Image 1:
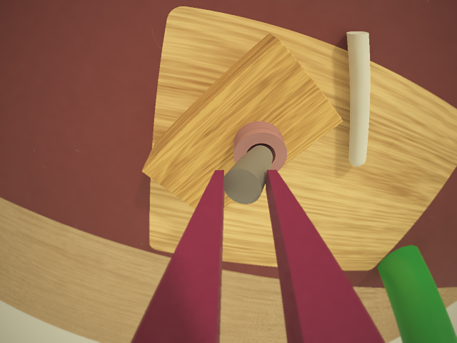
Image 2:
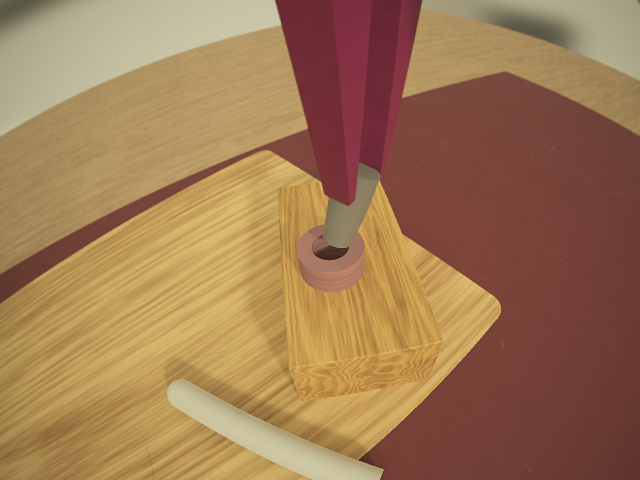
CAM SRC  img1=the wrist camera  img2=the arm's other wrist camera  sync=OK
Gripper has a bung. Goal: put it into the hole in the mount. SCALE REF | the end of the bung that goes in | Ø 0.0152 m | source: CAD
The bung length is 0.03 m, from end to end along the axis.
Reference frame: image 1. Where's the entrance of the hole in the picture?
(260, 156)
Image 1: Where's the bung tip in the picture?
(261, 156)
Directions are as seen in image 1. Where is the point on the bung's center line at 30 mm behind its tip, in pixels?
(242, 186)
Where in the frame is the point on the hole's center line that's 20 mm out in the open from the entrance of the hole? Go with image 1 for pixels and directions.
(264, 180)
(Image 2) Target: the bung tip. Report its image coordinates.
(337, 239)
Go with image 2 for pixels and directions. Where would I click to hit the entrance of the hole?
(330, 246)
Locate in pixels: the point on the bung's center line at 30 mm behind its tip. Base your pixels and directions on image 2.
(358, 170)
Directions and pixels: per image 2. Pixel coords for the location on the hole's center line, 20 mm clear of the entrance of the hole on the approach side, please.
(326, 208)
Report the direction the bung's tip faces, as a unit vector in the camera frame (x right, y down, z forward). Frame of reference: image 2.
[-0.24, 0.82, 0.53]
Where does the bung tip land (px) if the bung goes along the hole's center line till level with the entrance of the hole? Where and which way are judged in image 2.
(337, 248)
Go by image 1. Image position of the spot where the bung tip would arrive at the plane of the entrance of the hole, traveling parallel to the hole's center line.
(260, 150)
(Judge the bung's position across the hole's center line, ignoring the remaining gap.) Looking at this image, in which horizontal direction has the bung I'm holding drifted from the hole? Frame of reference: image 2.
To the right.
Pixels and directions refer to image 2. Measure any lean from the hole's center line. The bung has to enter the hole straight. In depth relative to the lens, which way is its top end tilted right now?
Away from the lens
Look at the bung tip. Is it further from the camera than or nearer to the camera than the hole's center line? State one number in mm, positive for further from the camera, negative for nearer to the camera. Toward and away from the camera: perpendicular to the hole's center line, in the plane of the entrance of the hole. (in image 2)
-1.8
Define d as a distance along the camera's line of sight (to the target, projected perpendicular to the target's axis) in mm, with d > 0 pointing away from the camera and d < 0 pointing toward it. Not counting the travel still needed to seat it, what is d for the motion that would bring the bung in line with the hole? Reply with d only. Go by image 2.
1.8
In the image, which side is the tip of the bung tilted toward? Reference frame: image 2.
Left
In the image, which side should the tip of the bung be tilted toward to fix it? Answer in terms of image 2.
Right
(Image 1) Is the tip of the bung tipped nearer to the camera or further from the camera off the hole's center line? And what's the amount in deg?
Further, 12°
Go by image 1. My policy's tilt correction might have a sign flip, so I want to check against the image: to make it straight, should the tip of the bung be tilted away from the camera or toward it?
The tip should be tilted toward the camera.
